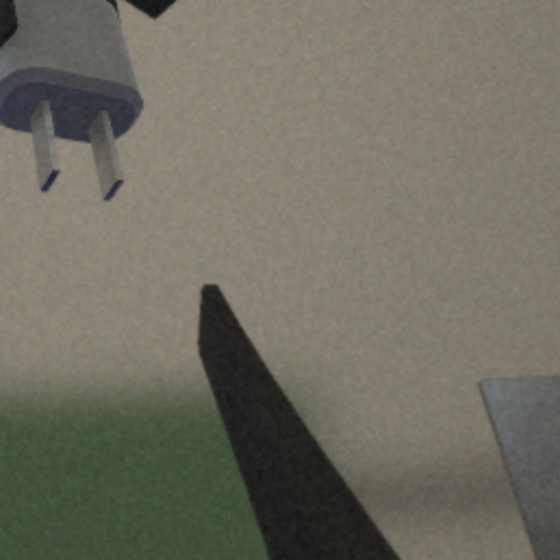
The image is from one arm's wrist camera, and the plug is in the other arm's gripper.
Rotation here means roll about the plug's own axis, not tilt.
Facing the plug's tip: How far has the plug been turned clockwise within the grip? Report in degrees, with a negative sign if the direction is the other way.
-18.7

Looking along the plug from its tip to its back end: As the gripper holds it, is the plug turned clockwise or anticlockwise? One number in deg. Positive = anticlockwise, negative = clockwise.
18.7

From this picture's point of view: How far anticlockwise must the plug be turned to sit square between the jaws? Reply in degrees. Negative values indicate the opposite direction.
-18.7
